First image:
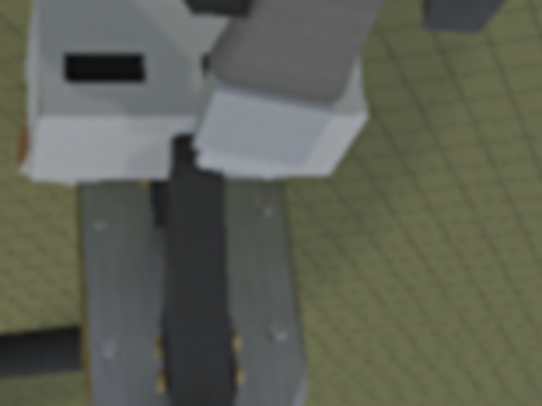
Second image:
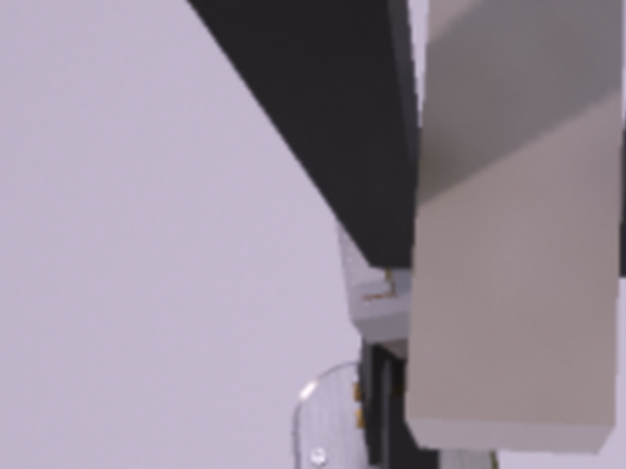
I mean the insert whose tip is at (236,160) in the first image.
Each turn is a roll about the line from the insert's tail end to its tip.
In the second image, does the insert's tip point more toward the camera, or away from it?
Toward

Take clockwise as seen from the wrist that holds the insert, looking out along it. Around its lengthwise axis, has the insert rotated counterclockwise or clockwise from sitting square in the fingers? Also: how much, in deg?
Counterclockwise, 0.1°

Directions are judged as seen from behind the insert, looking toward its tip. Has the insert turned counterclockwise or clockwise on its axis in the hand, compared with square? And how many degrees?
Counterclockwise, 0.1°

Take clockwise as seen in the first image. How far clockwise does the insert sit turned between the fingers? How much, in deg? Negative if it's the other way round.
-0.1
